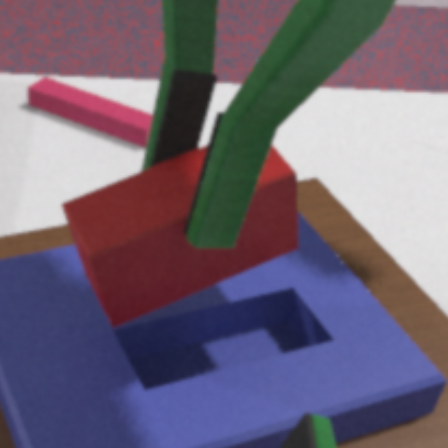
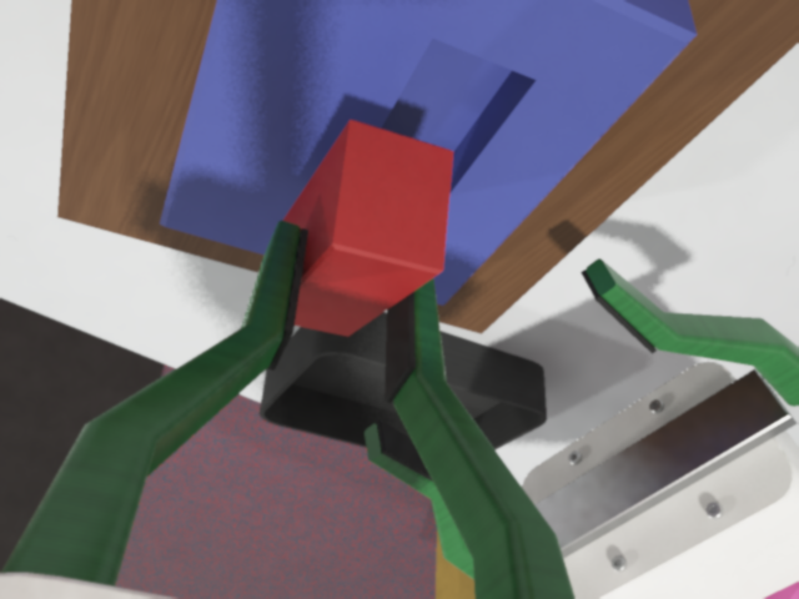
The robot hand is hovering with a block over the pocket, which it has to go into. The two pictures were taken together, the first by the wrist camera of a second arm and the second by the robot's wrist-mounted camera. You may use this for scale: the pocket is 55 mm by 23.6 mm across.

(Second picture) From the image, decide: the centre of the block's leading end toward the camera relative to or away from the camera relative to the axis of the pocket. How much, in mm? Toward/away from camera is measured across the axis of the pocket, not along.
Toward, 0.5 mm
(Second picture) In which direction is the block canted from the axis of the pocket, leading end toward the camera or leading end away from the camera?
Toward
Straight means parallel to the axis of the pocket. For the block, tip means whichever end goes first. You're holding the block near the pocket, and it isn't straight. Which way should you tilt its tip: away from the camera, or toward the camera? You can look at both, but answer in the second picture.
away
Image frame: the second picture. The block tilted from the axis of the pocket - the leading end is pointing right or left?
Right
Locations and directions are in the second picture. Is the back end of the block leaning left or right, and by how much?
Left, 2°
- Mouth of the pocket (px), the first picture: [224, 335]
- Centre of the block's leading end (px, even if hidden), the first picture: [191, 263]
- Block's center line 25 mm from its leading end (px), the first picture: [177, 188]
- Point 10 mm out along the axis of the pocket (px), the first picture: [228, 306]
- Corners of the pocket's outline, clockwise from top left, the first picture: [112, 329], [293, 287], [334, 340], [144, 390]
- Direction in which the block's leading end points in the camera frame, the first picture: [0.13, 0.55, 0.83]
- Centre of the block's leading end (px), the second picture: [357, 188]
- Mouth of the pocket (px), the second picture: [427, 147]
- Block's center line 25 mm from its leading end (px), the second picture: [343, 296]
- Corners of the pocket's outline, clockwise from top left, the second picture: [432, 38], [536, 80], [423, 229], [338, 202]
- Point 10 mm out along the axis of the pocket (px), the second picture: [425, 180]
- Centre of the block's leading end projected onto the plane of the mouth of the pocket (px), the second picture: [362, 141]
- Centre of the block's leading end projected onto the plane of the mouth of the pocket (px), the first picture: [187, 306]
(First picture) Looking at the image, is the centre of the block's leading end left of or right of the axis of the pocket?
Left
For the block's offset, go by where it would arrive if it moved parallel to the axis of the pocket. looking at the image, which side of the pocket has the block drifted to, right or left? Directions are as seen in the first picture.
left
